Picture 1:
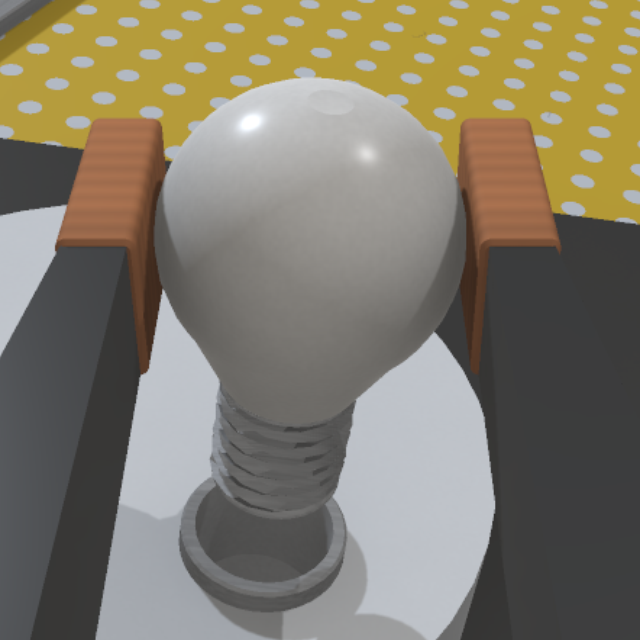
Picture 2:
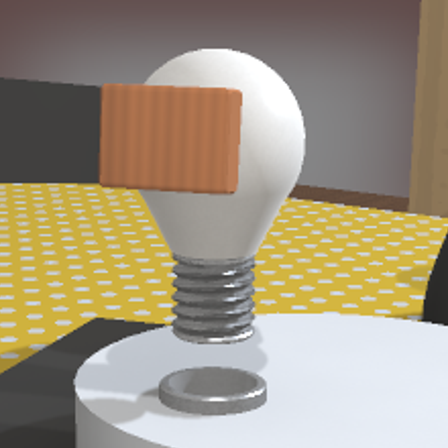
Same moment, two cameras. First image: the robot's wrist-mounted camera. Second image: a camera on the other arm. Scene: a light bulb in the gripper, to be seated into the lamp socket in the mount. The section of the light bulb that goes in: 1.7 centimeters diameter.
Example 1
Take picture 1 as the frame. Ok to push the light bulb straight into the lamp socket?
Yes. It's lined up and straight, so slide it straight in.
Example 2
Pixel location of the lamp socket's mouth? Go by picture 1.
[264, 525]
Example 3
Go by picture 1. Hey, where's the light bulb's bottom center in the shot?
[275, 470]
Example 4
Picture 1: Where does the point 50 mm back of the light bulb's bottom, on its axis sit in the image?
[325, 139]
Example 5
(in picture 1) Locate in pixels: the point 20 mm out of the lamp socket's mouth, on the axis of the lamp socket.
[280, 415]
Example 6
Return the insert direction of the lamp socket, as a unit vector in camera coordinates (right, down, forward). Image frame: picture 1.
[-0.13, 0.82, 0.55]
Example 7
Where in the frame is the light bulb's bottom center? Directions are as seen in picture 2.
[213, 333]
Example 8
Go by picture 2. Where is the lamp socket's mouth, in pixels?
[213, 382]
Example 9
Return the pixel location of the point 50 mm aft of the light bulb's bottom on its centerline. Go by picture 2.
[215, 75]
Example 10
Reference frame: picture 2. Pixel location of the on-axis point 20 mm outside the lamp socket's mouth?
[213, 285]
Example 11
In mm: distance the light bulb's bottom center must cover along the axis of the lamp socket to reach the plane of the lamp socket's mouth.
10.2 mm
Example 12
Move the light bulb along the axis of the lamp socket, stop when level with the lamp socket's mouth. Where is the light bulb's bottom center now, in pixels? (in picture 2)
[212, 382]
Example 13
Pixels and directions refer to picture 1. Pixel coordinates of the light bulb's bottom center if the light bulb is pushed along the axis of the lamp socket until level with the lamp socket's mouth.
[267, 525]
